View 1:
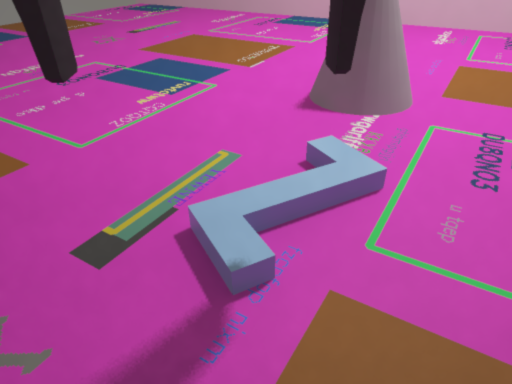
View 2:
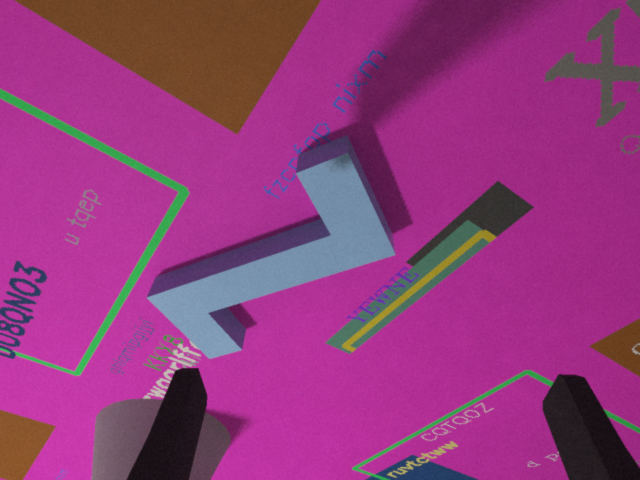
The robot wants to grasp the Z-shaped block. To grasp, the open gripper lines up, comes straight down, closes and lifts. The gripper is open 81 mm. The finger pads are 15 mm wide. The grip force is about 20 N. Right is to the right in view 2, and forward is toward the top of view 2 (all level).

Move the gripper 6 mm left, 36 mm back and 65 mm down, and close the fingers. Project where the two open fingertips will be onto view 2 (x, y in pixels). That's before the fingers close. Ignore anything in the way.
(242, 289) and (444, 292)

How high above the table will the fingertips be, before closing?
5 mm

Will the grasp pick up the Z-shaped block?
No
